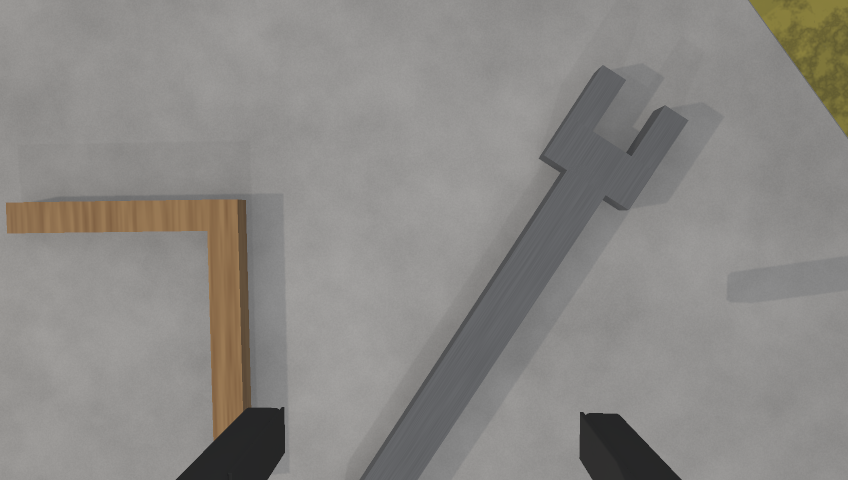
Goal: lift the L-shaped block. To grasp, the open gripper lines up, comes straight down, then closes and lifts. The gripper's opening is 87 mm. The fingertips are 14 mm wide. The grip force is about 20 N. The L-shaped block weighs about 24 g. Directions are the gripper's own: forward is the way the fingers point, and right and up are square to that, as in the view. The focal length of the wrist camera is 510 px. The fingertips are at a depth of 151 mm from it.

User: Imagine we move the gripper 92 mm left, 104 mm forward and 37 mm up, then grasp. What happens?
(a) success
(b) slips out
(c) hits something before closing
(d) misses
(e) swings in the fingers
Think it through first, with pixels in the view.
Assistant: Open fingertips: (162, 268) and (335, 270)
Their height above the table: 4 mm
Way in: clear.
The fingers overlap it by 8 mm from their tips.
Width at the pads: 15 mm
Once gripped, the pads press on it head-on.
Weight: about 24 g
Center of mass: (182, 291), 25 mm horizontally from the middle of where it's gripped
The pads can hold that.
Answer: a

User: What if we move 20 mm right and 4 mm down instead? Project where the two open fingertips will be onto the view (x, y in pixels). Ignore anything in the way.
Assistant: (352, 444) and (648, 449)

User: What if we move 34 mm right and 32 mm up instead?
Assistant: (399, 323) and (698, 327)

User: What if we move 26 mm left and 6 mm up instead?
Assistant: (199, 408) and (492, 413)

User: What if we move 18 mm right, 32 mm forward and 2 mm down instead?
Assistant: (361, 401) and (605, 405)
